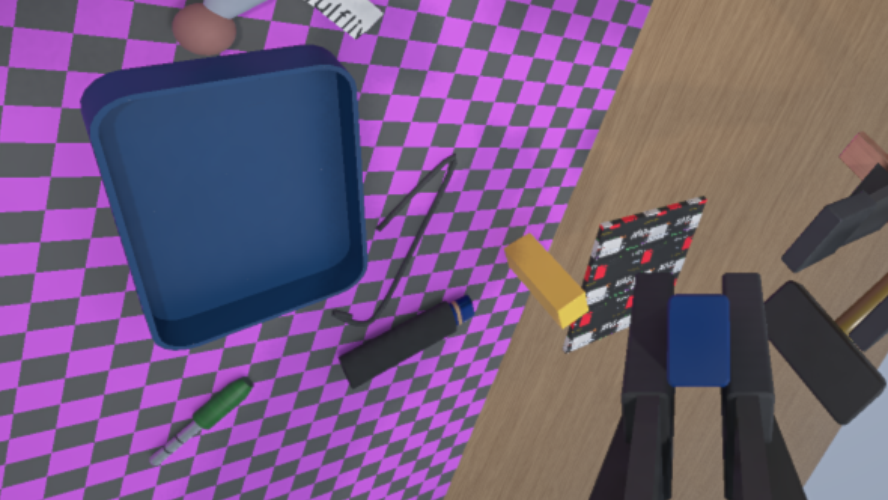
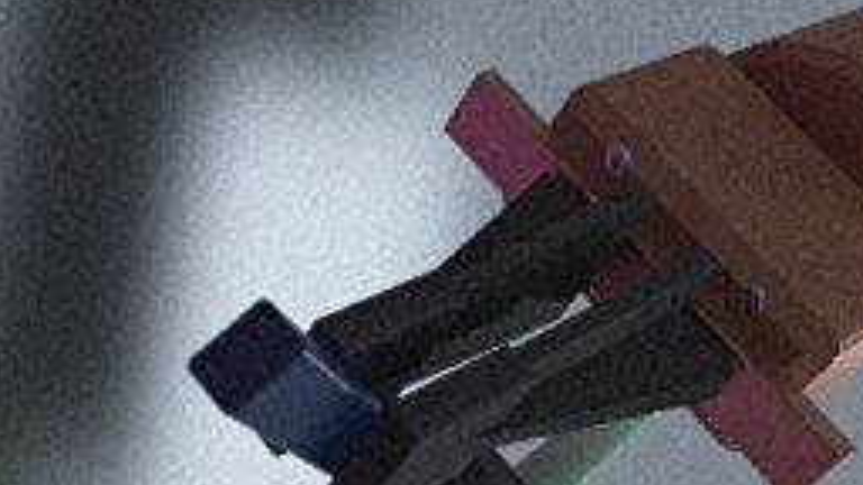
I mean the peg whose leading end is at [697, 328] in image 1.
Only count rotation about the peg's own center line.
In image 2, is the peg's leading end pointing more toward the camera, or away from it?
Toward
